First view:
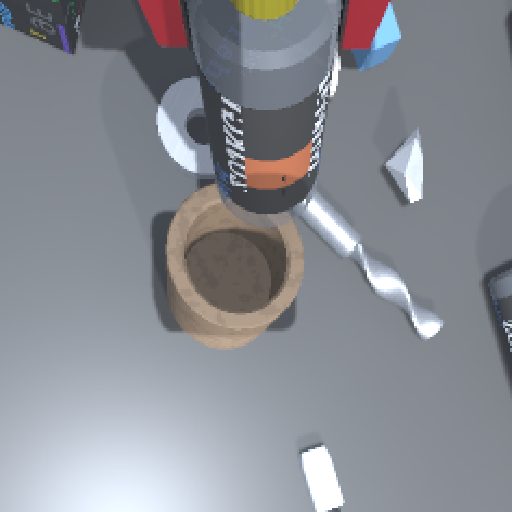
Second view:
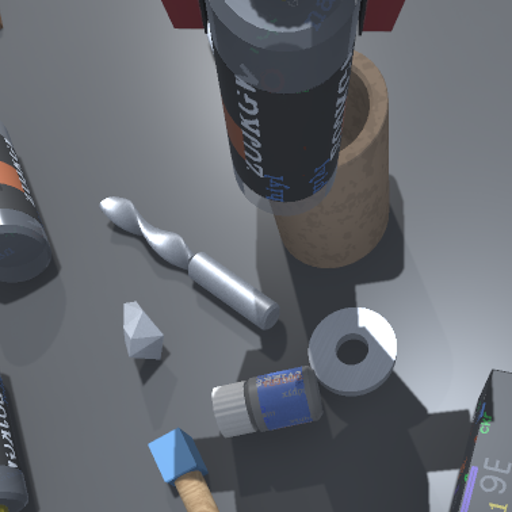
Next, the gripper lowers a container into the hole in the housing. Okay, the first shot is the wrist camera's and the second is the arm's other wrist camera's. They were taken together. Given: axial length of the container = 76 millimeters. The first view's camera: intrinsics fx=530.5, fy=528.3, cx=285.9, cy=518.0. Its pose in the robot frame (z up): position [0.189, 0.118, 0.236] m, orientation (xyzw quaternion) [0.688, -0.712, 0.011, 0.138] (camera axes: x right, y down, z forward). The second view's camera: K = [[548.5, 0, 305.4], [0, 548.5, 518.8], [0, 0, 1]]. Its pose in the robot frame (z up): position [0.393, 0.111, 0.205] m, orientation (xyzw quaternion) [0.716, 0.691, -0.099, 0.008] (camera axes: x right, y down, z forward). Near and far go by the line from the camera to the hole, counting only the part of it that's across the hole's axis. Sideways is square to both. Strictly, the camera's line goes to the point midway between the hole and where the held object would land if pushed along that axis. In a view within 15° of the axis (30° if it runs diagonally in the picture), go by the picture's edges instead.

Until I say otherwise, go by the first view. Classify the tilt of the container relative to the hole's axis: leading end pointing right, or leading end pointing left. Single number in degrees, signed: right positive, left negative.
+13.0
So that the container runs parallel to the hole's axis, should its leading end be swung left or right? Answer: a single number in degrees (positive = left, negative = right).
+13.0
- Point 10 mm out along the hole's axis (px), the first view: (241, 246)
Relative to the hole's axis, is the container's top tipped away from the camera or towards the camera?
Away
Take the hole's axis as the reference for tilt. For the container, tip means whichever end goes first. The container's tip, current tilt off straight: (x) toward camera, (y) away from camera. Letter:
x
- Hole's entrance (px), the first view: (237, 256)
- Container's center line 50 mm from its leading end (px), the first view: (264, 43)
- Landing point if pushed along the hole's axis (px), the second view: (287, 175)
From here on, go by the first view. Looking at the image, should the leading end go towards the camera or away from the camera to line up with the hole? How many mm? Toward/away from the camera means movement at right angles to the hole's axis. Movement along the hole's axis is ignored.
Towards, 23.9 mm
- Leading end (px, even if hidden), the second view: (285, 167)
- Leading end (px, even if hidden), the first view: (266, 180)
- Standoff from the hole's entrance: 3.4 mm
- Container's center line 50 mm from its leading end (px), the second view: (283, 24)
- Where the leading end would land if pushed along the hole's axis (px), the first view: (264, 185)
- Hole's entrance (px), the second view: (315, 108)
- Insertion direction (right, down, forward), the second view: [0.15, 0.12, 0.98]
